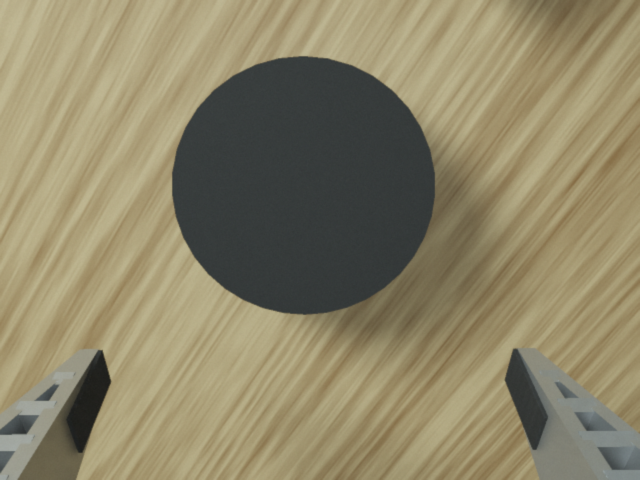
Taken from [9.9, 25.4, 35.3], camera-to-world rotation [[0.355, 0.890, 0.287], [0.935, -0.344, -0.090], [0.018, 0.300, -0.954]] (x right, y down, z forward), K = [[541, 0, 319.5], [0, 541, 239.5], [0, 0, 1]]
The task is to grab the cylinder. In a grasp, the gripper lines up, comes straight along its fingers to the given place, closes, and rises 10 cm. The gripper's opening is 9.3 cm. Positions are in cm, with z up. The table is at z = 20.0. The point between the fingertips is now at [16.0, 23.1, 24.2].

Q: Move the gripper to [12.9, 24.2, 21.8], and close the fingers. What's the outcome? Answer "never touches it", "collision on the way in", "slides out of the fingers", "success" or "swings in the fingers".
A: success

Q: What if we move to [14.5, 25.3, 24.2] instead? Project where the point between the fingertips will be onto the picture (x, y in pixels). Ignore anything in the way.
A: [379, 276]
